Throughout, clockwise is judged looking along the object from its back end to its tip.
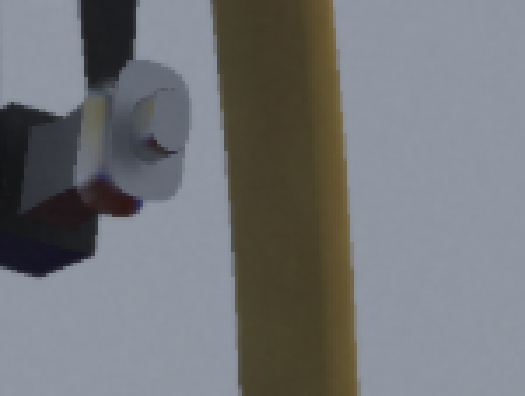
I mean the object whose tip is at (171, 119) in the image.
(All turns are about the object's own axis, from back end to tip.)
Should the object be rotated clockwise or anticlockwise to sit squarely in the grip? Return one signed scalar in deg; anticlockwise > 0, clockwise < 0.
-9
